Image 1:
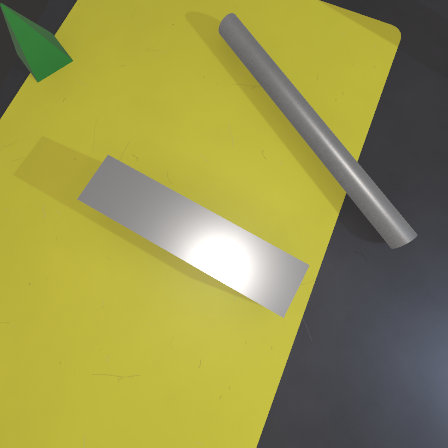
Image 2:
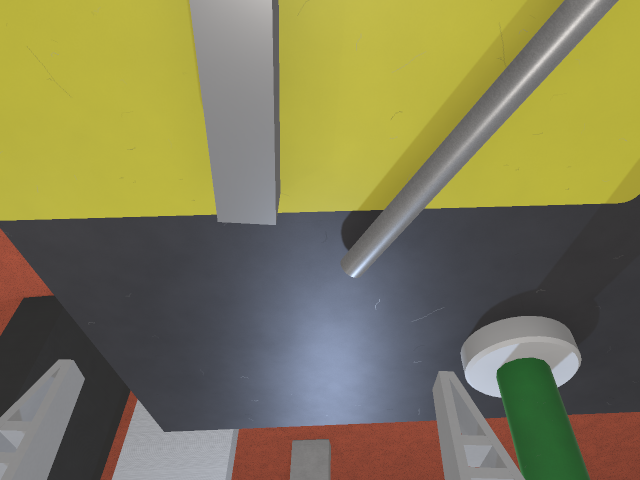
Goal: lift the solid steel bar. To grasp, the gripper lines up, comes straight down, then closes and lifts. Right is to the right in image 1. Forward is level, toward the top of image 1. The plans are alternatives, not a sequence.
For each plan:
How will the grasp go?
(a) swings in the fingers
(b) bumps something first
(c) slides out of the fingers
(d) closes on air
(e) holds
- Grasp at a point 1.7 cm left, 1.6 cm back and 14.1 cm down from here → e
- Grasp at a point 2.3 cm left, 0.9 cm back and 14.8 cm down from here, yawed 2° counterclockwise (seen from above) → e
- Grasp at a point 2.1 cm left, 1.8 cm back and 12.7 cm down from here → d
